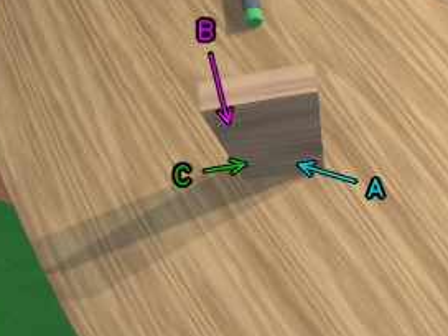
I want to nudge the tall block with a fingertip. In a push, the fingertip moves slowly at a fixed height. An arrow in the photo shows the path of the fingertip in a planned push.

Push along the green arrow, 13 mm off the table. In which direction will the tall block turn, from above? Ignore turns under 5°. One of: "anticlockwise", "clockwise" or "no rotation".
no rotation
